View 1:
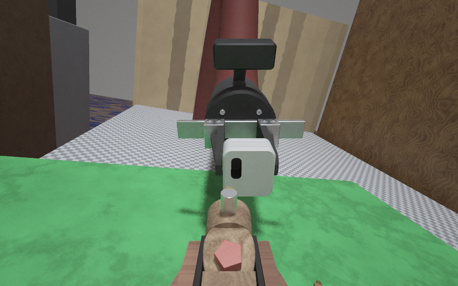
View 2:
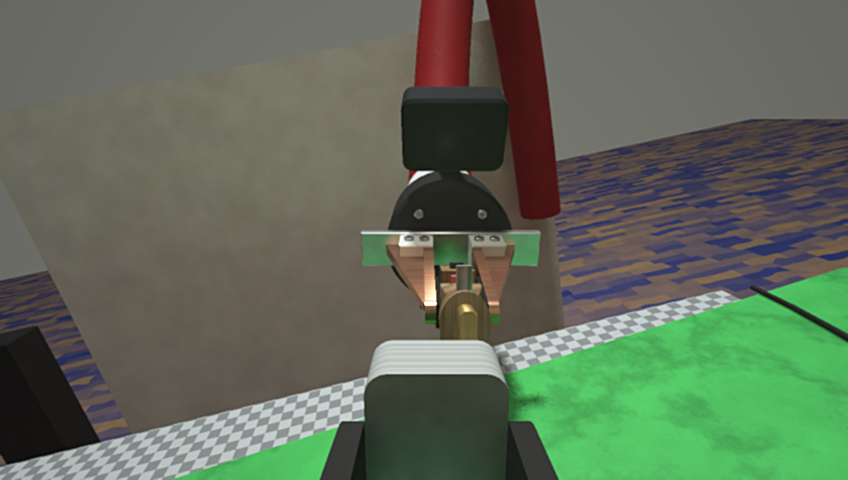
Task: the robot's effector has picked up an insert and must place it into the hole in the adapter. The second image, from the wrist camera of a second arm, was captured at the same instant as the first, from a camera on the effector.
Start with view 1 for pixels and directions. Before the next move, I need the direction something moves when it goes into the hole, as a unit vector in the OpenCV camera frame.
[0.00, -0.40, 0.92]
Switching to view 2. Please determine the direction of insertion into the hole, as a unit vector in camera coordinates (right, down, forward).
[0.00, 0.21, -0.98]
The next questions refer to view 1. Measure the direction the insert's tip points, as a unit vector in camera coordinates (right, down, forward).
[0.00, -0.56, 0.83]
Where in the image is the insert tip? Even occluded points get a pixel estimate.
[228, 196]
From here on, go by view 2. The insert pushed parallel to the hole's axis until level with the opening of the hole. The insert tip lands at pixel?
[480, 379]
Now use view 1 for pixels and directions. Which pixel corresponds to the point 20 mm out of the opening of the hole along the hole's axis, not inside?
[237, 189]
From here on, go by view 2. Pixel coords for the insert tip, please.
[468, 331]
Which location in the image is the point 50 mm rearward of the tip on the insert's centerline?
[456, 303]
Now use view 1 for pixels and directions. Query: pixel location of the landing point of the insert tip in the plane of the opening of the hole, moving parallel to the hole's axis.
[228, 166]
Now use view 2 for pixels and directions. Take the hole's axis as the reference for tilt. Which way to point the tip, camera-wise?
Away from the camera.
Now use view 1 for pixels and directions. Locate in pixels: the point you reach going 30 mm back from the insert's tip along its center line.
[228, 266]
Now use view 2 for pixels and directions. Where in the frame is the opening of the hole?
[463, 384]
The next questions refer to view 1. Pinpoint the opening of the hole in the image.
[236, 168]
